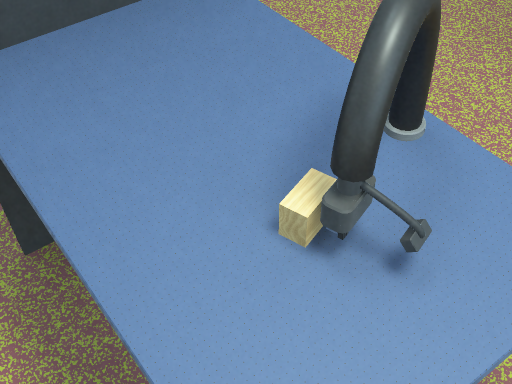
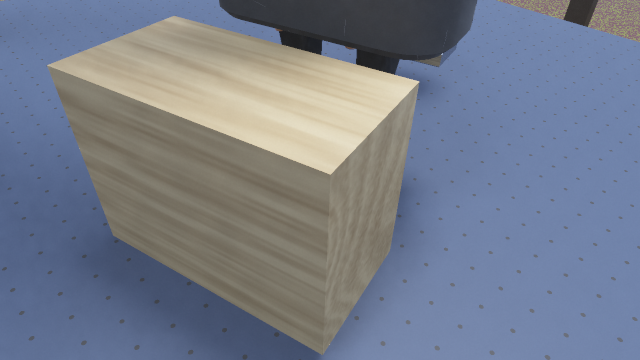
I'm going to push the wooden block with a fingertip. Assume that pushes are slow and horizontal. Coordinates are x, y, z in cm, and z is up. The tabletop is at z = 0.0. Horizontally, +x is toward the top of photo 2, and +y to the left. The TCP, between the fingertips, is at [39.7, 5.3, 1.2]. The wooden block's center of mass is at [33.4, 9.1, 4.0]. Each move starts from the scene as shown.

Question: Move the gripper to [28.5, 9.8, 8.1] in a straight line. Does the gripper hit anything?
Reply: Yes

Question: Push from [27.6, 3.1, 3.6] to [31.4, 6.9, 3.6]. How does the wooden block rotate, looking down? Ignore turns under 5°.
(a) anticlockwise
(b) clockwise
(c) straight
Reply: c
